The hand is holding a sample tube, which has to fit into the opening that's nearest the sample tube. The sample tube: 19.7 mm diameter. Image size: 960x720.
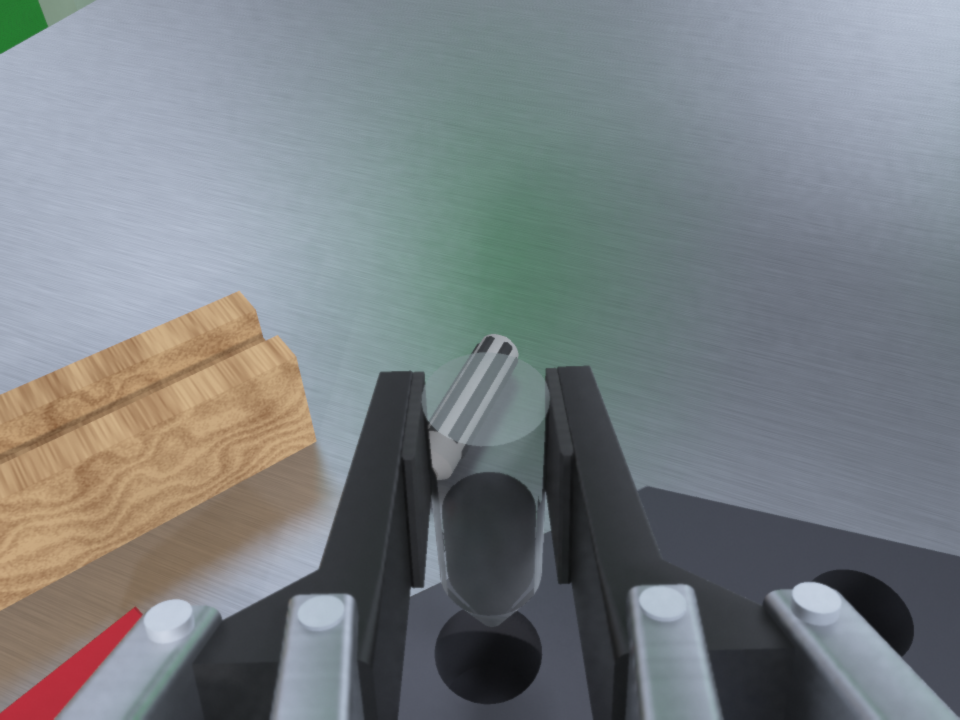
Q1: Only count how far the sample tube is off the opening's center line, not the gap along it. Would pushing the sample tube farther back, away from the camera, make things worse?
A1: Yes

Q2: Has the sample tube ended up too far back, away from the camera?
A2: Yes

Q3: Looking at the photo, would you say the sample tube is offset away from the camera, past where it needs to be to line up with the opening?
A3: Yes

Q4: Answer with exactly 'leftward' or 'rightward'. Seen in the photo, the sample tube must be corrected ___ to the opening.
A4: leftward

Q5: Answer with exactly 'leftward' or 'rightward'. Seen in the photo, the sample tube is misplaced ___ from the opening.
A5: rightward

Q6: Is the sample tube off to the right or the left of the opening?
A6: It's off to the right.
